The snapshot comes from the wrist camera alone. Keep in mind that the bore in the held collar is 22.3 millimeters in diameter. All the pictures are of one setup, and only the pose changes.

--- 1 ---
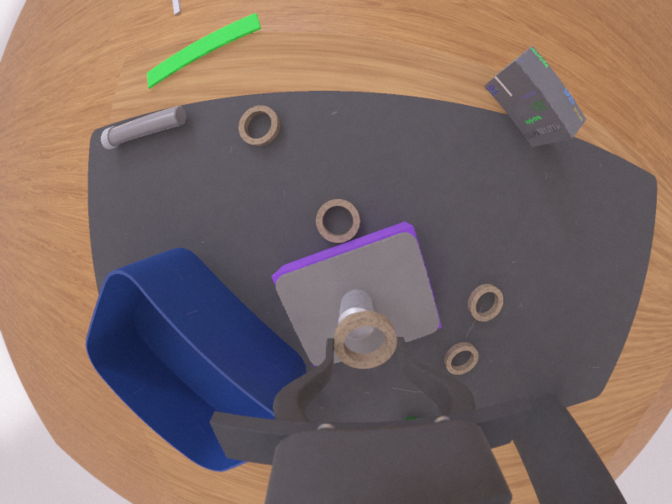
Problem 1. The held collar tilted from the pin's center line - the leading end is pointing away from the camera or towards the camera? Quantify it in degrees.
4° towards
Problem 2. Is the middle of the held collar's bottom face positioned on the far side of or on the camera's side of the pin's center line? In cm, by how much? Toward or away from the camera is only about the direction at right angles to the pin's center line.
0.3 cm to the far side
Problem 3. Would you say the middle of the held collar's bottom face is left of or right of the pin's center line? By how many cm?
0.4 cm right
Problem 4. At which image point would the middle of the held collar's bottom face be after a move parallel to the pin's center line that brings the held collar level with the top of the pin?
[364, 330]

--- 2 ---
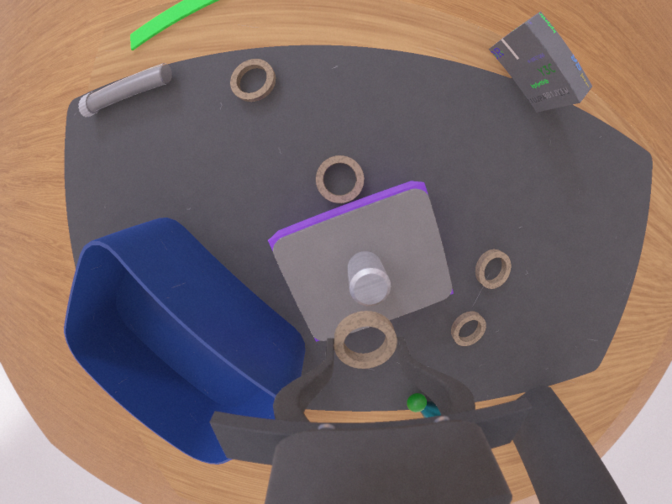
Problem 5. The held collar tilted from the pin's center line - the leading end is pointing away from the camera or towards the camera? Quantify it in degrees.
0°
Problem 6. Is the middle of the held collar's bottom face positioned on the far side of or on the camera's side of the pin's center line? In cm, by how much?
2.6 cm to the far side
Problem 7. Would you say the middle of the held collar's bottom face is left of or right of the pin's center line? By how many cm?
0.8 cm left
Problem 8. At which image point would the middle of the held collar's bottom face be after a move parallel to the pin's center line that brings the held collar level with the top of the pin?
[364, 336]

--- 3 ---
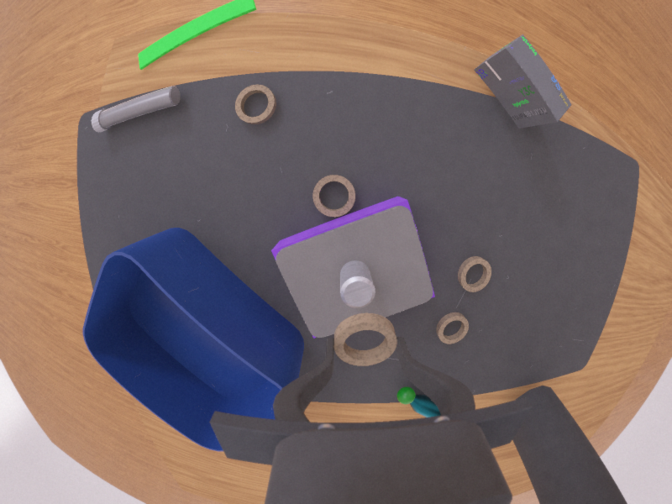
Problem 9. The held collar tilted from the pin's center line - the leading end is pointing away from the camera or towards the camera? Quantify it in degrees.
9° towards
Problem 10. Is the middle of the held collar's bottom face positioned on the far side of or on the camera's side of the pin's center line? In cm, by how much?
1.4 cm to the far side
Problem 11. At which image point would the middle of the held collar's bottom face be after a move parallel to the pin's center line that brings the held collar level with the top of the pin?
[361, 314]

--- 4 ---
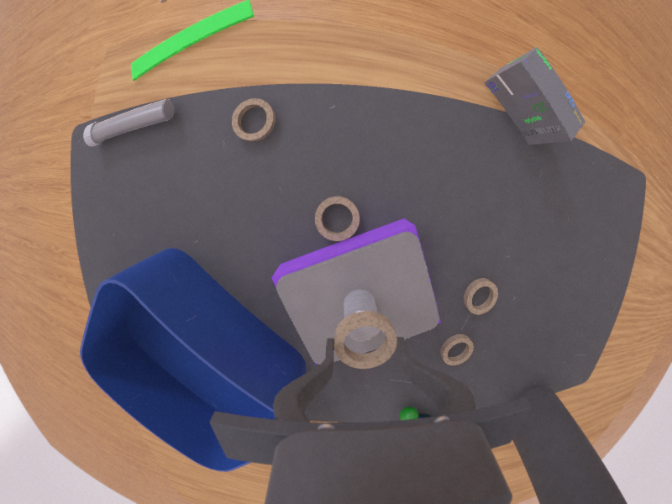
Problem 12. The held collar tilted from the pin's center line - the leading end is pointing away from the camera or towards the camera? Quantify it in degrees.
0°
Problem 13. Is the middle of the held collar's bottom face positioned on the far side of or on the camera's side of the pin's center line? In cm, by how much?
0.0 cm
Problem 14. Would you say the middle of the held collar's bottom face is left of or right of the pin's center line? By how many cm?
0.0 cm
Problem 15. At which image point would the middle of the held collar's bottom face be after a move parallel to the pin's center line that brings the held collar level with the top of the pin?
[363, 328]
